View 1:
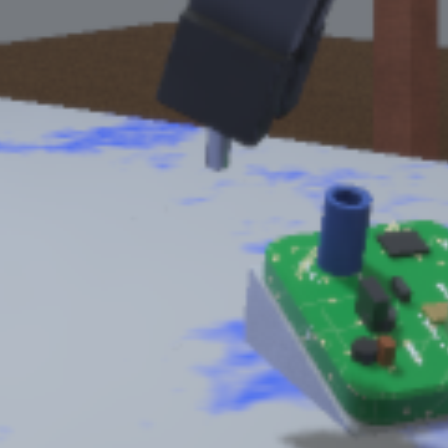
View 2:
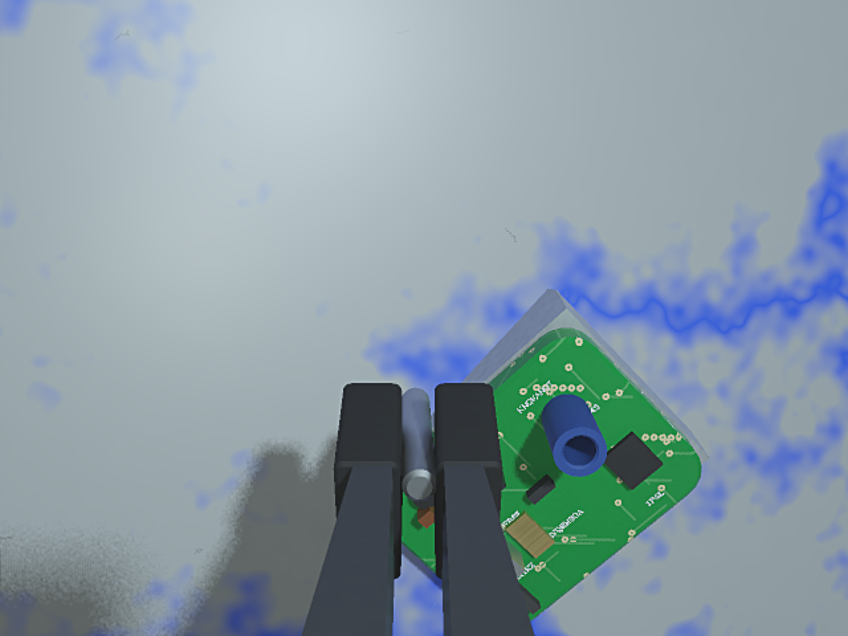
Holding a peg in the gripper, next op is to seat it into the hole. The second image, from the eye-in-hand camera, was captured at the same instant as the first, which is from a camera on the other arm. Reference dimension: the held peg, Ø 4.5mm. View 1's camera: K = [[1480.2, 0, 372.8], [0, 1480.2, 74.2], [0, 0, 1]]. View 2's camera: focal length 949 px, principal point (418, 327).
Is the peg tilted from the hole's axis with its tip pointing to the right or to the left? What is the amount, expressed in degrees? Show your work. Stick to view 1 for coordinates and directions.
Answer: Tip at (216, 166)
10 mm back along its center line: (220, 117)
If it were straight, that would be at (221, 118)
The difference has a component of 0.6 px to the left
At about 5.58 px/mm, that's 0.6 / 5.58 = 0.1 mm
Its rear end leans asin(0.1 / 10) = 1° that way, so its tip points to the right
=> 1° right
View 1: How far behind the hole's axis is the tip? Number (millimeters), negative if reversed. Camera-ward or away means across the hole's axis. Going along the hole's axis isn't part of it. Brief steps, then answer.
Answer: View 1: tip at (216, 166), hole at (348, 196)
View 2: tip at (415, 399), hole at (580, 452)
Let g be the gap along the axis, d the offset away from view 1's camera, and s the offset to the right in view 1
s ≈ -25.8 mm
In view 1 it looks 2.1 mm out along the axis: 0.87 g + 0.5 d + 0.02 s = 2.1
In view 2 it looks -20.9 mm across the axis (right is positive): 1.0 d - 0.04 s = -20.9
Solving: g = 15.6 mm, d = -21.9 mm
=> -21.9
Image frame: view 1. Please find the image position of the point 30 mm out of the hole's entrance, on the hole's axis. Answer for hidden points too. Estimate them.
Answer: (367, 62)
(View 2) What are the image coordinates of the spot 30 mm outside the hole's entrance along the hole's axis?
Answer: (615, 538)
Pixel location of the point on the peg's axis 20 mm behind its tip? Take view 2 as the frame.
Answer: (417, 452)
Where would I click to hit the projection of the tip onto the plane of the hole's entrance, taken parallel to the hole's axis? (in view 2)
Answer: (414, 365)
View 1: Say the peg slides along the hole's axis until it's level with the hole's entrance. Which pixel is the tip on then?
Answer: (209, 239)
